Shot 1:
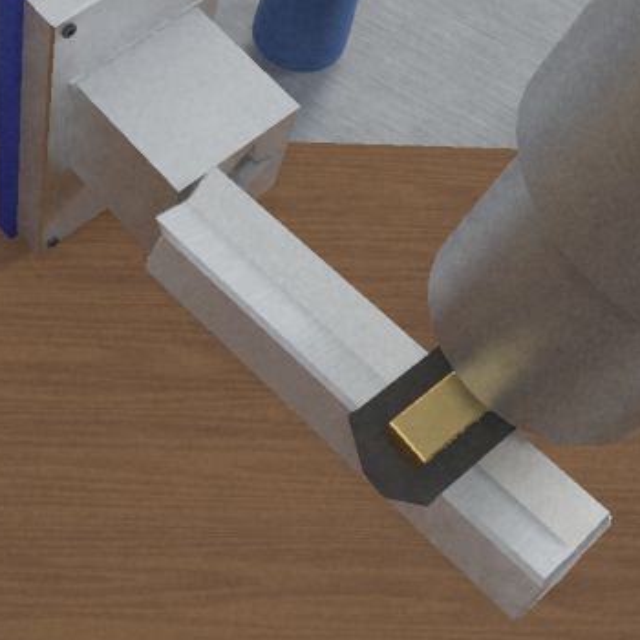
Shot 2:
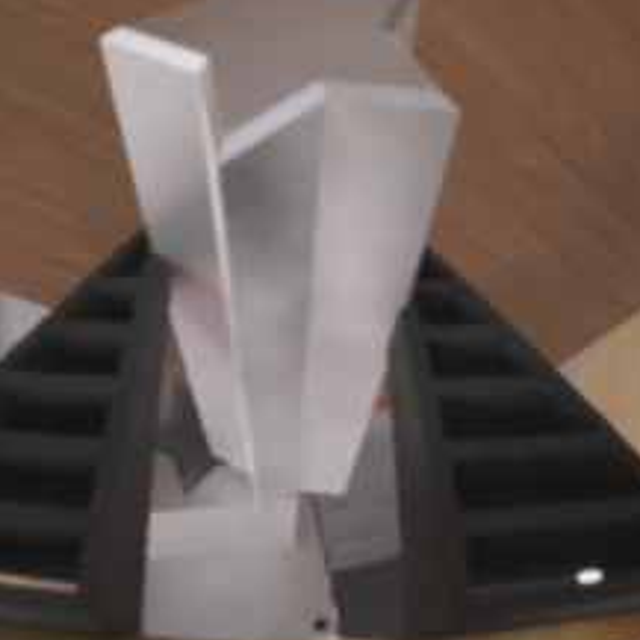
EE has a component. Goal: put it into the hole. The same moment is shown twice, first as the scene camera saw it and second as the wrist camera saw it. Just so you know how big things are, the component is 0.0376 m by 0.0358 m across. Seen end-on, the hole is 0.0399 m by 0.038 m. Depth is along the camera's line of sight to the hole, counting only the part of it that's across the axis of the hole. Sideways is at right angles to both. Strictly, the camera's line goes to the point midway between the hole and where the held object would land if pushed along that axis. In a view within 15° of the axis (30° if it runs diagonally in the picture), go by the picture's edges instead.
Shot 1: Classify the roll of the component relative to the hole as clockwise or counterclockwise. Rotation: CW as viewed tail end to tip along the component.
clockwise
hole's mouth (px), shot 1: (229, 188)
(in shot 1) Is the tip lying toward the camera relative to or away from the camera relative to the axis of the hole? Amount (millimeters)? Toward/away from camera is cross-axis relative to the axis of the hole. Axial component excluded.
toward, 20.2 mm
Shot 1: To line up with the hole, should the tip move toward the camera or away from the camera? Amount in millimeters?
away, 20.2 mm
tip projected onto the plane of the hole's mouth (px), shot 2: (283, 460)
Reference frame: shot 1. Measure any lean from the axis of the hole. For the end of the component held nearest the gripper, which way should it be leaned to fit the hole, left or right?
left
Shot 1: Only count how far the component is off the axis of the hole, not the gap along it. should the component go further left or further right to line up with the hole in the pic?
further right
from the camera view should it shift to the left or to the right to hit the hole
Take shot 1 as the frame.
to the right
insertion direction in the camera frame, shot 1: [-0.63, -0.68, 0.36]
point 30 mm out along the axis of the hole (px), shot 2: (190, 380)
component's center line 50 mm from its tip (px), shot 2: (284, 383)
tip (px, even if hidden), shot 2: (283, 455)
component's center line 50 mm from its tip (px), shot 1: (311, 328)
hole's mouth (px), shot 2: (201, 432)
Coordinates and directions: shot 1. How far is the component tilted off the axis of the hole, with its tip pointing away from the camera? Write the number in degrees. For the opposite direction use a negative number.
5
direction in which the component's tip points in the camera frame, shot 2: [0.01, 0.57, 0.82]
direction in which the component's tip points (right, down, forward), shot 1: [-0.65, -0.61, 0.44]
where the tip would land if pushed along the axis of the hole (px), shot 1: (179, 207)
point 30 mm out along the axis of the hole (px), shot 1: (296, 257)
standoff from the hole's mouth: 3.3 mm
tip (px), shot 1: (187, 215)
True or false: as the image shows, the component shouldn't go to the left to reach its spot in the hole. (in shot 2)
False
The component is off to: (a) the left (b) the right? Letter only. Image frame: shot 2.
b
